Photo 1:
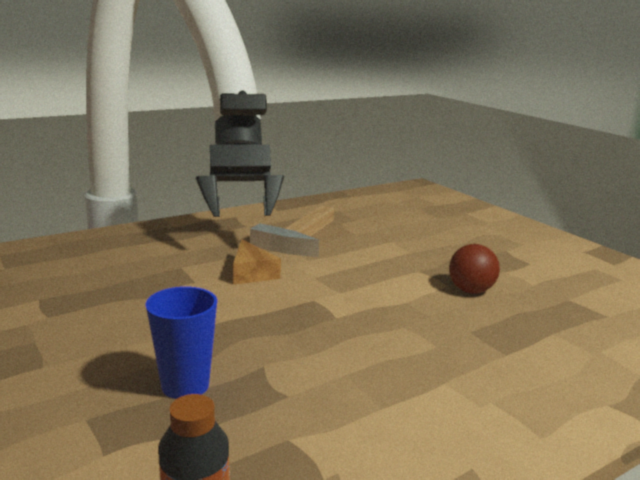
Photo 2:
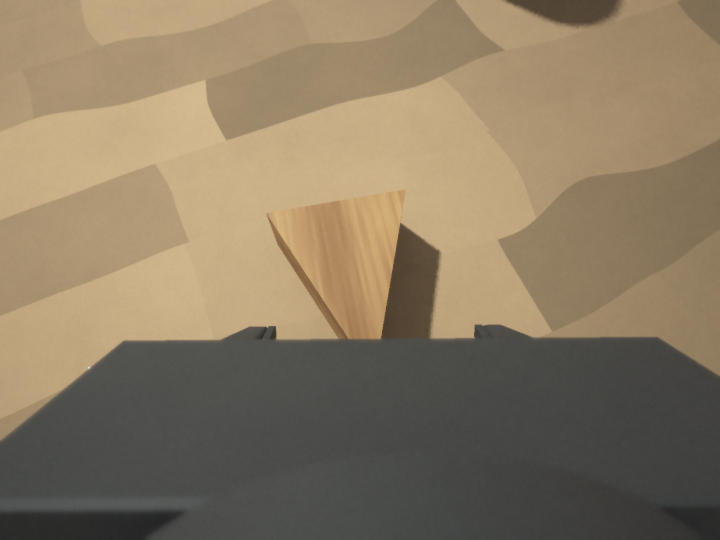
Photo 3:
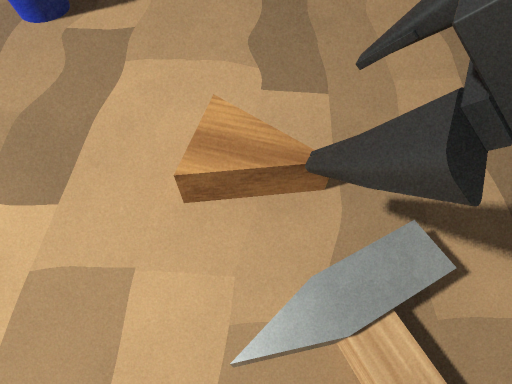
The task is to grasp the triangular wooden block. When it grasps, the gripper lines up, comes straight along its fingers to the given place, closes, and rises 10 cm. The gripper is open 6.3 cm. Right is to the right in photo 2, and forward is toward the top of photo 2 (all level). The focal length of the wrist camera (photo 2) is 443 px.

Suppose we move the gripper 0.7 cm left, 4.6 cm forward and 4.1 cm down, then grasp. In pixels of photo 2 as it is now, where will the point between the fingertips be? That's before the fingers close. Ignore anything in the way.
[354, 257]

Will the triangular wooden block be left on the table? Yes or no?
No

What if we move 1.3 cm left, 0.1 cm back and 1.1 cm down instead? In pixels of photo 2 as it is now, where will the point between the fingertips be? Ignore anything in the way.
[337, 342]

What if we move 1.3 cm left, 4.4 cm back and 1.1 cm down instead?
[333, 484]
